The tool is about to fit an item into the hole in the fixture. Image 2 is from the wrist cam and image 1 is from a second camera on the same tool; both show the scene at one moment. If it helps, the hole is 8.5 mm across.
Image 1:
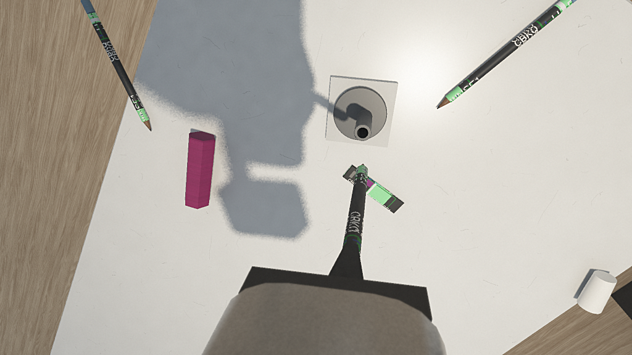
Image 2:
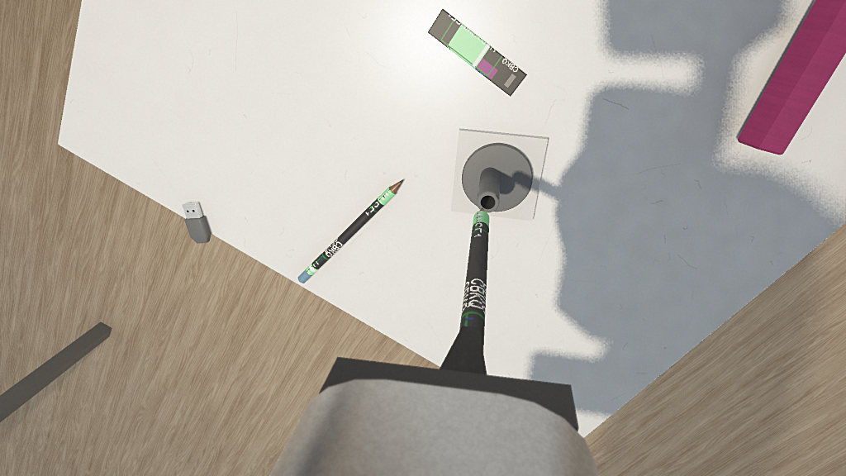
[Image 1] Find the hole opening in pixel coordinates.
[362, 132]
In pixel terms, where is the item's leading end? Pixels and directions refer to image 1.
[363, 164]
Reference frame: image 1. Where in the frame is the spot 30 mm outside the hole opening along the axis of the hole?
[360, 145]
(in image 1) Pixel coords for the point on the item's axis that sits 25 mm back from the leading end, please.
[361, 178]
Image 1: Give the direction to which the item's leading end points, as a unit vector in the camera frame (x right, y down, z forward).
[0.18, -0.40, 0.90]
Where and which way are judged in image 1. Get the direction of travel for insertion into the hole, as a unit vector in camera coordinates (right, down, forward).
[0.17, -0.41, 0.89]
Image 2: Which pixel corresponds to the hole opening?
[487, 202]
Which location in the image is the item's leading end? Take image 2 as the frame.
[482, 208]
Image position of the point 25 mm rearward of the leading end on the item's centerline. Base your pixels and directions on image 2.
[480, 230]
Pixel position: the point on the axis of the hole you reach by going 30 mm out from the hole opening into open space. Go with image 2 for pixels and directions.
[486, 222]
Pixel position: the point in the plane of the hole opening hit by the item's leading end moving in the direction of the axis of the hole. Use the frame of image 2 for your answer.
[484, 185]
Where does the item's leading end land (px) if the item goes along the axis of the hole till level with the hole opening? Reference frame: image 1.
[364, 146]
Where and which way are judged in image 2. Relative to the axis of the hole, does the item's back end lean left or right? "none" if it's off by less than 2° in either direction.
none
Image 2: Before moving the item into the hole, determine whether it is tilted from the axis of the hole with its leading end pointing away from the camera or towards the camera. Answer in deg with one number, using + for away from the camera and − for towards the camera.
-1.1
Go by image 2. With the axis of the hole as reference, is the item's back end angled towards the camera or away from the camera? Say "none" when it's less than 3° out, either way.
none
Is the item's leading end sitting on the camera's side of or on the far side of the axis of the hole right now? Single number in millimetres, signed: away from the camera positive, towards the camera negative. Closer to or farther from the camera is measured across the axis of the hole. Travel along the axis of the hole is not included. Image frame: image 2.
-10
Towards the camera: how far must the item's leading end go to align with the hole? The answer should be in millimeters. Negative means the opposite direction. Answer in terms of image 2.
-10
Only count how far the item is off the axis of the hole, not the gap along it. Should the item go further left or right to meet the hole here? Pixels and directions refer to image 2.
right
